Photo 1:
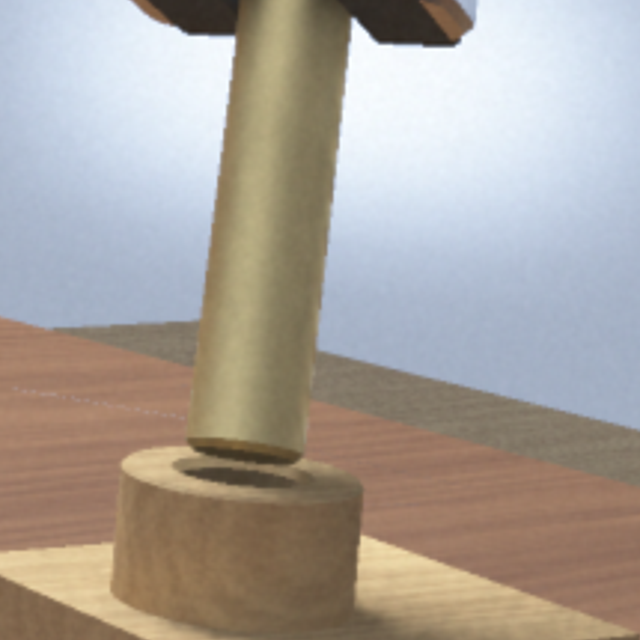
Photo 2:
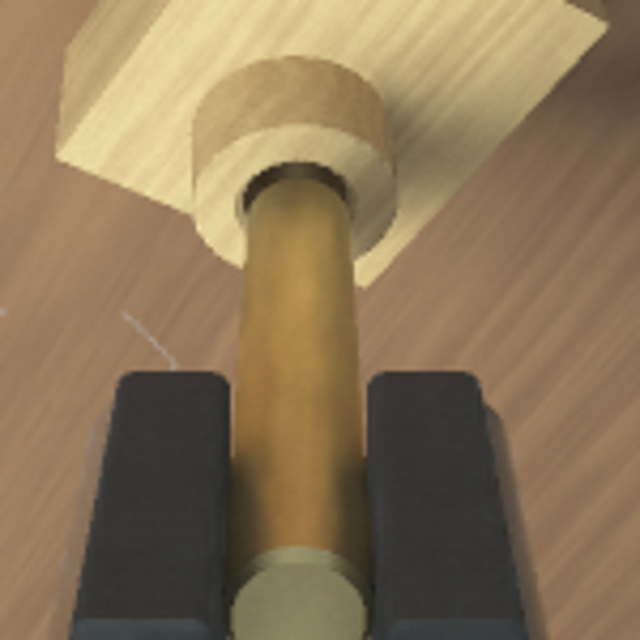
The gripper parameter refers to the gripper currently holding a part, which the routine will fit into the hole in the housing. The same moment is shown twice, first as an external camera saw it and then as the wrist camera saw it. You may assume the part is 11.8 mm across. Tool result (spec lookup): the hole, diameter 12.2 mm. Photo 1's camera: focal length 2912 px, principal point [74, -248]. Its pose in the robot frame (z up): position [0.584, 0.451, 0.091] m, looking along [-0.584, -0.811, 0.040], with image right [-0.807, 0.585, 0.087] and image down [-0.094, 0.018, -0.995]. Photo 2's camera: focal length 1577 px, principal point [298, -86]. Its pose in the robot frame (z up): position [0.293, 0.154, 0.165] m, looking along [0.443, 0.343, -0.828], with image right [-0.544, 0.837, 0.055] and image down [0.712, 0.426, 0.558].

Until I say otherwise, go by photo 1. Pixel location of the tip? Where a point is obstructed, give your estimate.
[243, 456]
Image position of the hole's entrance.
[242, 471]
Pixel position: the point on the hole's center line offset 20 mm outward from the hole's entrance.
[259, 267]
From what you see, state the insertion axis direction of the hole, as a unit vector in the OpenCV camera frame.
[-0.09, 1.00, -0.04]
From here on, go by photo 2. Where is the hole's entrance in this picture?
[295, 206]
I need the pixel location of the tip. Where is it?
[298, 221]
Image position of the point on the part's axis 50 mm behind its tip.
[298, 505]
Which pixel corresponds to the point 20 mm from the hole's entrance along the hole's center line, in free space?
[306, 342]
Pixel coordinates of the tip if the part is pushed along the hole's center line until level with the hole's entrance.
[297, 211]
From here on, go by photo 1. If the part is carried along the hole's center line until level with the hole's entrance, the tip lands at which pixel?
[242, 473]
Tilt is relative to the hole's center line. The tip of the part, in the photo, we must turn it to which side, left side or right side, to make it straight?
right
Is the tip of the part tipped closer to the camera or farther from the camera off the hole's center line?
Closer
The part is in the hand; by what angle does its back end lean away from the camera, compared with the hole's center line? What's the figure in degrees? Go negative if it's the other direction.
17
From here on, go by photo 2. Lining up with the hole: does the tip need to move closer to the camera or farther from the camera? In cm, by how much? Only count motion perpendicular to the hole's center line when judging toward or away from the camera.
Closer, 0.08 cm
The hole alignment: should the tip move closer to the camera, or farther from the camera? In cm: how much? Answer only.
Closer, 0.08 cm
